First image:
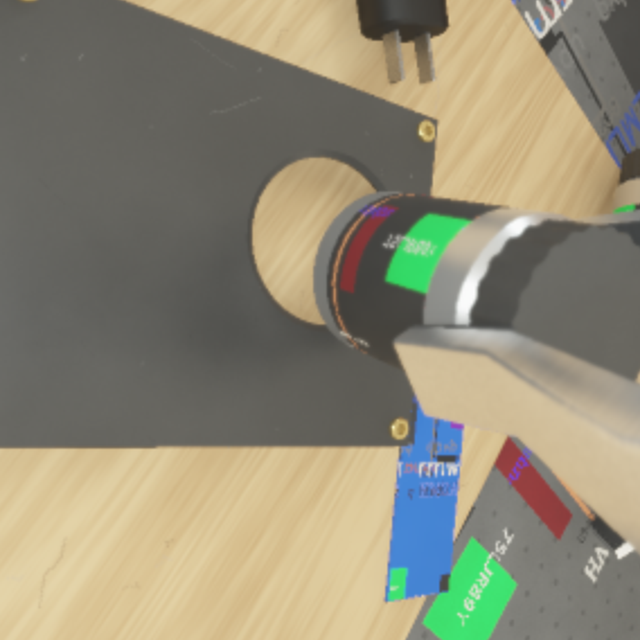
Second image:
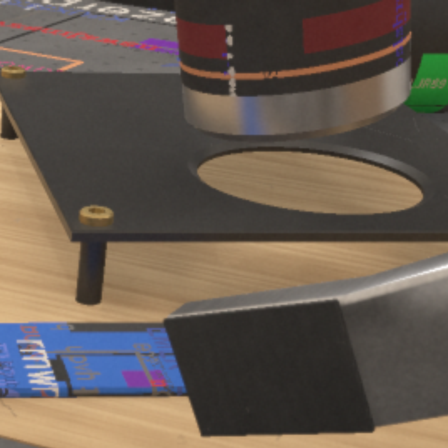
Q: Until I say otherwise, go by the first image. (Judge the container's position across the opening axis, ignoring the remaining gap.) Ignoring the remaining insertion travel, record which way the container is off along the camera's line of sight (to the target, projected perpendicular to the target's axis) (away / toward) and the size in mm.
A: Away, 5.2 mm
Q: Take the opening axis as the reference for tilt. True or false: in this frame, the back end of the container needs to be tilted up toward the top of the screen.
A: True
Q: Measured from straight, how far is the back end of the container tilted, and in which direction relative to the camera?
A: 5°, toward the camera
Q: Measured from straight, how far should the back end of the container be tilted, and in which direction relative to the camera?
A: 5°, away from the camera
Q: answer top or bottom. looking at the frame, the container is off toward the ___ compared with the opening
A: bottom
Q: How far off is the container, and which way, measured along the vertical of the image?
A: 9.6 mm toward the bottom
